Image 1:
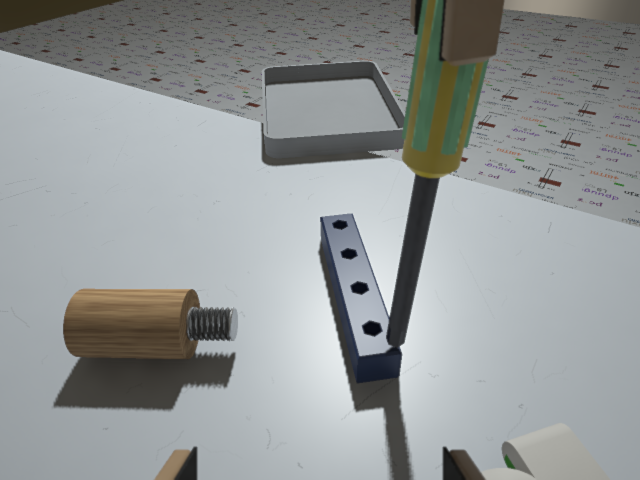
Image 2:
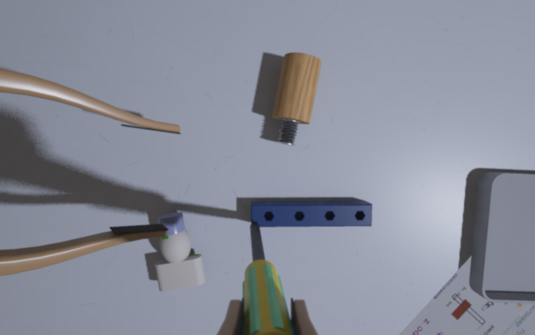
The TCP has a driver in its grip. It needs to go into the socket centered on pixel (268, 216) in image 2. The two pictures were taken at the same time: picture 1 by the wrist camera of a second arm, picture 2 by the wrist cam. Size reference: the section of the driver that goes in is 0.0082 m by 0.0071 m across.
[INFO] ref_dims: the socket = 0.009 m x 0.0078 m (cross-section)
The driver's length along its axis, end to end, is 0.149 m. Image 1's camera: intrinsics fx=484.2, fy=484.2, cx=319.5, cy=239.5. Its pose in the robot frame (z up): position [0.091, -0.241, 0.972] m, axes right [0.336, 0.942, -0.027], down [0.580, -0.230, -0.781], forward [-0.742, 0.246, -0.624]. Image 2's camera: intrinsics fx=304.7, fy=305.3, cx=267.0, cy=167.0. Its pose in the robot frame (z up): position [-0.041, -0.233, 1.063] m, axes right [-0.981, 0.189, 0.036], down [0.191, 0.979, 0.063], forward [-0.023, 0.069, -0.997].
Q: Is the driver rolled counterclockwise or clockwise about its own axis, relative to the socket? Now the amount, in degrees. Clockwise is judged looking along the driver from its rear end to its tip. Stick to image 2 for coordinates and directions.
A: Counterclockwise, 1°
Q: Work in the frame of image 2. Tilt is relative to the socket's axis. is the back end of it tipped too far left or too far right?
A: right
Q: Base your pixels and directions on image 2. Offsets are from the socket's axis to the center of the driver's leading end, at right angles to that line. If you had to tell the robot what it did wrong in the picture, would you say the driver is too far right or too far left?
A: I'd say it's too far left.
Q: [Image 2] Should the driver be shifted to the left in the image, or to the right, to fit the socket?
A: It should be shifted to the right.
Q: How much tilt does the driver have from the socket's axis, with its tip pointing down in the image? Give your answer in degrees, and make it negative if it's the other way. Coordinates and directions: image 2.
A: -5
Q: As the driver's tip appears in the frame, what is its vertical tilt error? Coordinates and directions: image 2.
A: Tip tilted up
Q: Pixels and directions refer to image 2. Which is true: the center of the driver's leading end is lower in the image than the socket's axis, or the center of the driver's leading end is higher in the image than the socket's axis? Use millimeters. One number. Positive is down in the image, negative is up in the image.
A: 7
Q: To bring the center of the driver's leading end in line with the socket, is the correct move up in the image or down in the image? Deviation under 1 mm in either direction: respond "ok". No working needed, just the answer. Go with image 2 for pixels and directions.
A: Up
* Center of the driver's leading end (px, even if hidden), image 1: x=394, y=341
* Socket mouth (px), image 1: x=372, y=328
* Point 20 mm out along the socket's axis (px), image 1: x=374, y=297
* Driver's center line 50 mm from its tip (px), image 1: x=413, y=247
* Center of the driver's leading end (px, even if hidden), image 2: x=254, y=225
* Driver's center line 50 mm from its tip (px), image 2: x=257, y=249
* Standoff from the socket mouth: 4 mm
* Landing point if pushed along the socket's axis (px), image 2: x=254, y=224
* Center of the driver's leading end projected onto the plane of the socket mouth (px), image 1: x=394, y=347
